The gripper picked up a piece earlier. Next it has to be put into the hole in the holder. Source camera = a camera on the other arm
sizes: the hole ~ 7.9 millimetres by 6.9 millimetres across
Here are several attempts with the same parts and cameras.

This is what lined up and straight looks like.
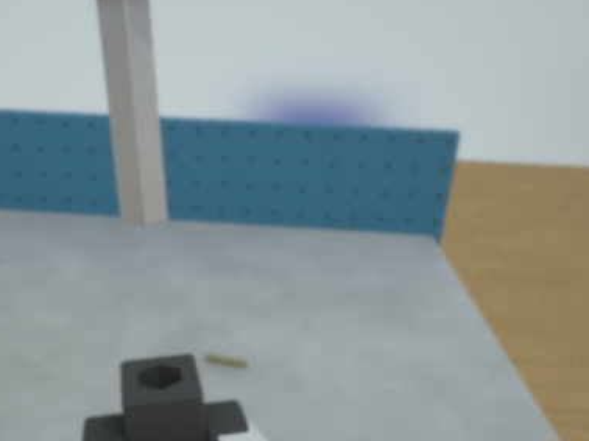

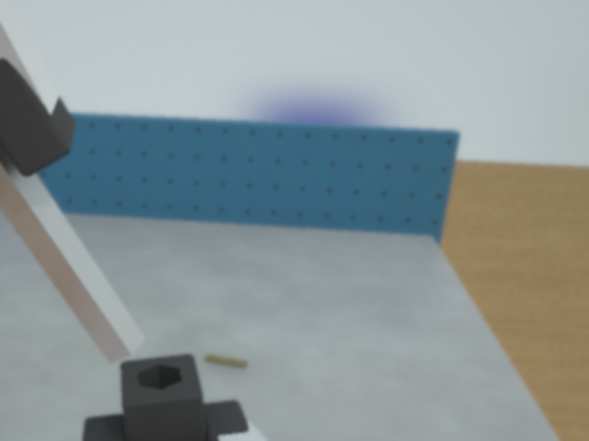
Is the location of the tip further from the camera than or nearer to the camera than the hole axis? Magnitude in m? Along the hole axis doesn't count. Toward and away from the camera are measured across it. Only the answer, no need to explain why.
0.001 m nearer
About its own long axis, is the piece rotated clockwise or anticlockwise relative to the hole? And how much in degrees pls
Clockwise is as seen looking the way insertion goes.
18 deg anticlockwise
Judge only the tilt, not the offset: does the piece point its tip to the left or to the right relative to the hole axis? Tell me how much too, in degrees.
25 deg right
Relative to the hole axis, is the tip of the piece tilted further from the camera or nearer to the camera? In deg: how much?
0 deg
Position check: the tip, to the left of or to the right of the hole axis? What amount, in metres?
0.005 m left
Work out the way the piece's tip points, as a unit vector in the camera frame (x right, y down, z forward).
[0.48, 0.78, 0.41]

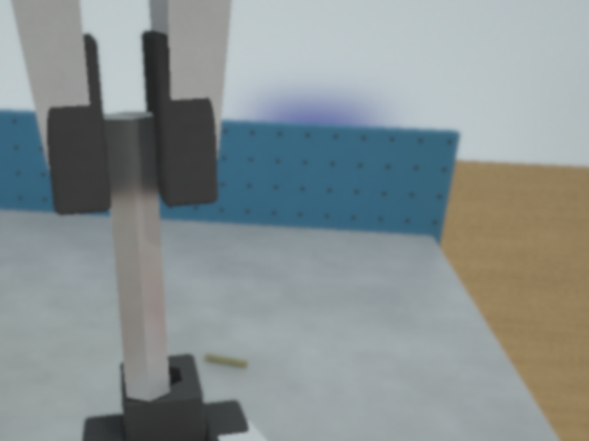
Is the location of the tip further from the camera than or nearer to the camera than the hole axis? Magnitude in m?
0.004 m nearer
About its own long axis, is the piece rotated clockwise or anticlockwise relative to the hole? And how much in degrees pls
3 deg anticlockwise
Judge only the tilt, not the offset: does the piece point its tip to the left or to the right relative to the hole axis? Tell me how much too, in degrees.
2 deg left
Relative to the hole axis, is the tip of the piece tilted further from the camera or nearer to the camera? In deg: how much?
1 deg nearer
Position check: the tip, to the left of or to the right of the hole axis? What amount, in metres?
0.002 m left
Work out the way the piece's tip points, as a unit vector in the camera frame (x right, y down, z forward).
[0.04, 0.92, 0.39]

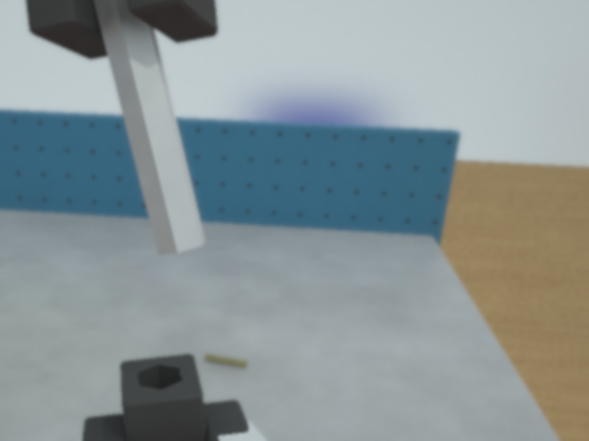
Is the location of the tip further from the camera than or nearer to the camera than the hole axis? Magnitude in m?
0.000 m
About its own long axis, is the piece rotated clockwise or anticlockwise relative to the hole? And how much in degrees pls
14 deg clockwise
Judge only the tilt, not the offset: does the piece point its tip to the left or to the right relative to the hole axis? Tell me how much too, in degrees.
9 deg right
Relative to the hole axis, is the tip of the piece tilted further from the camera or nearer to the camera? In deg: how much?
13 deg nearer
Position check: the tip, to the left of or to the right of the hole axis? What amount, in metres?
0.005 m right
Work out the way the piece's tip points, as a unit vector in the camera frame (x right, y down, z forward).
[0.24, 0.95, 0.20]

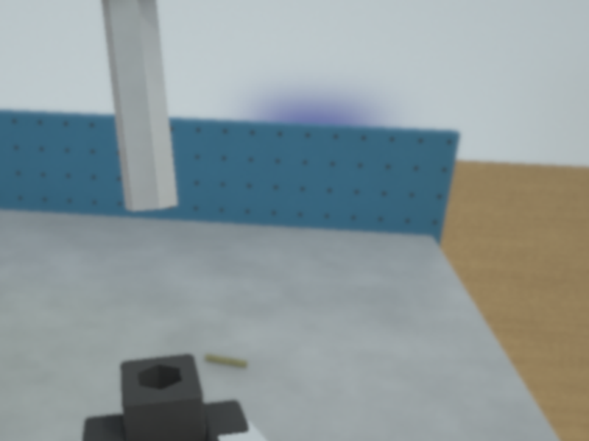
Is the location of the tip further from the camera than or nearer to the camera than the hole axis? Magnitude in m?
0.000 m
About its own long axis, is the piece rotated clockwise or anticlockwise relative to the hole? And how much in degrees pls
15 deg anticlockwise
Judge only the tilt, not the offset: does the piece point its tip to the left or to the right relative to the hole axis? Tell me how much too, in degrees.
1 deg right
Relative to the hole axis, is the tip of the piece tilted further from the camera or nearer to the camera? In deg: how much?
12 deg nearer
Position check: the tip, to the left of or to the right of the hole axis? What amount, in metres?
0.001 m right
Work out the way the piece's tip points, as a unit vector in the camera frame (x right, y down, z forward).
[0.10, 0.97, 0.22]

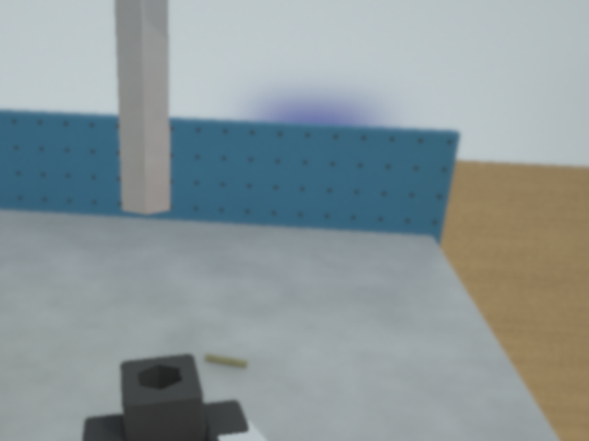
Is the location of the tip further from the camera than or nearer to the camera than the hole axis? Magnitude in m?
0.002 m nearer
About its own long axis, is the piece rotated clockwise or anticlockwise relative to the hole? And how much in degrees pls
3 deg clockwise
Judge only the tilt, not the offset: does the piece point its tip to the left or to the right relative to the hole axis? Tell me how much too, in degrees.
4 deg left
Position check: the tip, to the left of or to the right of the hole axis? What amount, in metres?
0.000 m
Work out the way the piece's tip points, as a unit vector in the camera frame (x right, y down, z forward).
[0.00, 0.91, 0.41]

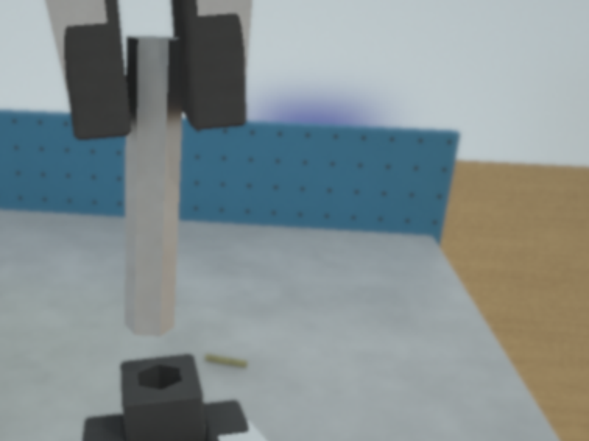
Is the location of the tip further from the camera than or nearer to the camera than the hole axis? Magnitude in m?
0.001 m nearer
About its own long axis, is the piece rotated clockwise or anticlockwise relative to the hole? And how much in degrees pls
22 deg anticlockwise
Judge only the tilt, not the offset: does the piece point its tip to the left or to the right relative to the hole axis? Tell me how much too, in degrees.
6 deg left
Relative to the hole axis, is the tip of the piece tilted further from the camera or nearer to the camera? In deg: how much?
0 deg
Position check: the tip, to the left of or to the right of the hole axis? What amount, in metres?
0.001 m left
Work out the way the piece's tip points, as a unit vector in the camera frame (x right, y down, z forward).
[-0.04, 0.92, 0.39]

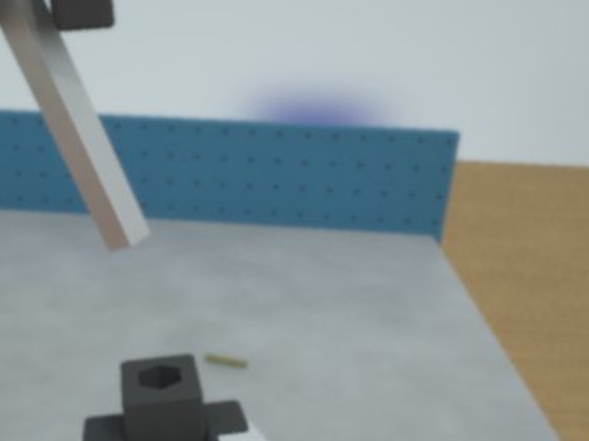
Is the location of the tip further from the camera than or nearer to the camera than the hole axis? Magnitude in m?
0.001 m further
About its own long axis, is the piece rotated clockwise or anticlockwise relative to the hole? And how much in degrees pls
5 deg anticlockwise
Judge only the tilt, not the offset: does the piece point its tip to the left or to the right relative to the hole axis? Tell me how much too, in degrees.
18 deg right
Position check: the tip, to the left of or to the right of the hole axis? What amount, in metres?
0.003 m left
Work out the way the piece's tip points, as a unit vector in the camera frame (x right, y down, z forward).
[0.37, 0.84, 0.41]
